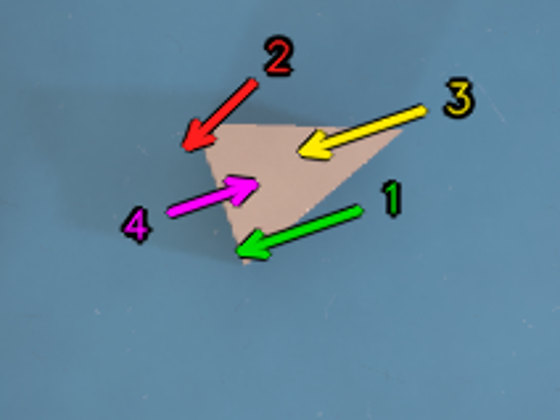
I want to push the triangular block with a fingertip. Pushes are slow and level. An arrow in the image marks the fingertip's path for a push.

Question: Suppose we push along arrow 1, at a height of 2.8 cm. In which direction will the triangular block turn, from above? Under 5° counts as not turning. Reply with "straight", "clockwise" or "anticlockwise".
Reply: clockwise
